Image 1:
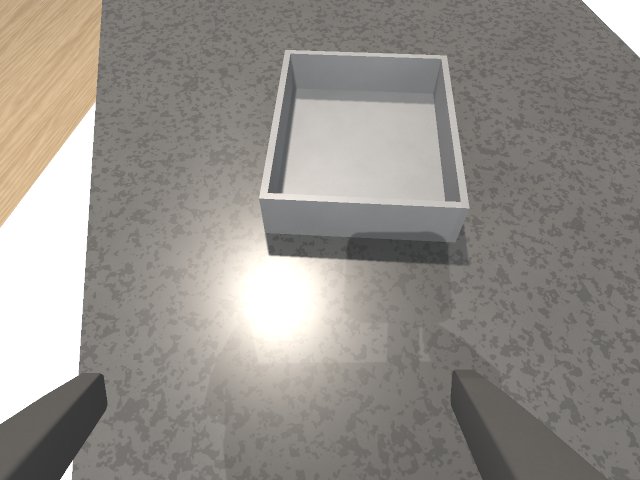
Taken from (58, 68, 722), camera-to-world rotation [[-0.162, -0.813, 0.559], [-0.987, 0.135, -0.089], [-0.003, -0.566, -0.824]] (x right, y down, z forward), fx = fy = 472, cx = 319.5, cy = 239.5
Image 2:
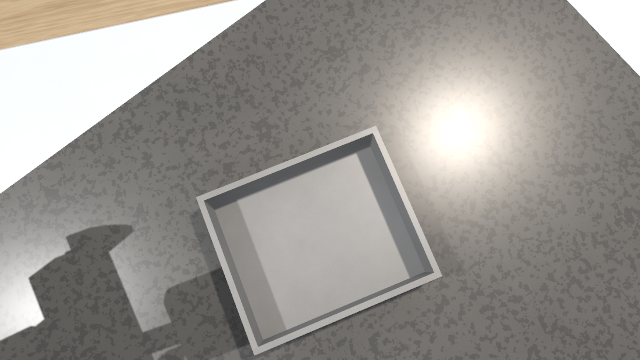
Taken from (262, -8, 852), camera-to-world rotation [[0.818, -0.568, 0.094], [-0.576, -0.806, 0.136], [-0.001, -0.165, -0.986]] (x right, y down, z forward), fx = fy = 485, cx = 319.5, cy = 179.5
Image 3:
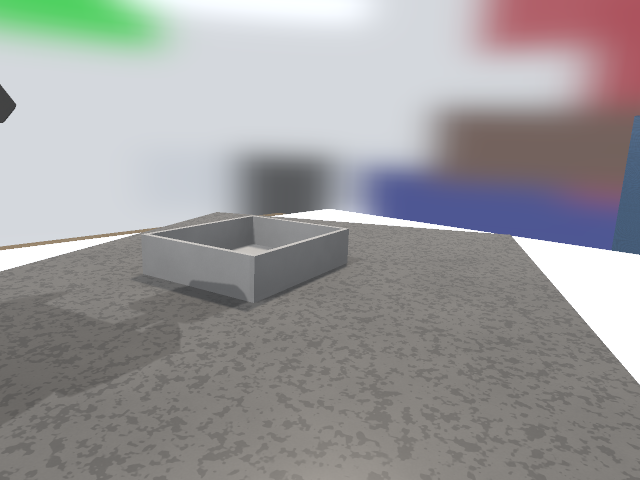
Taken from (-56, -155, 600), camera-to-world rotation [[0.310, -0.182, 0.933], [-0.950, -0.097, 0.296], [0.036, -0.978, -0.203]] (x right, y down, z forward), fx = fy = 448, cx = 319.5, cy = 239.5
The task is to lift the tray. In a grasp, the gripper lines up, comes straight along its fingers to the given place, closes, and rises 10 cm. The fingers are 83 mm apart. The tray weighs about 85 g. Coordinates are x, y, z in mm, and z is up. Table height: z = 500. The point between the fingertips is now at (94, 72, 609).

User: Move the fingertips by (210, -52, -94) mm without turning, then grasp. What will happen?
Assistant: It's held firmly, and lifts cleanly.
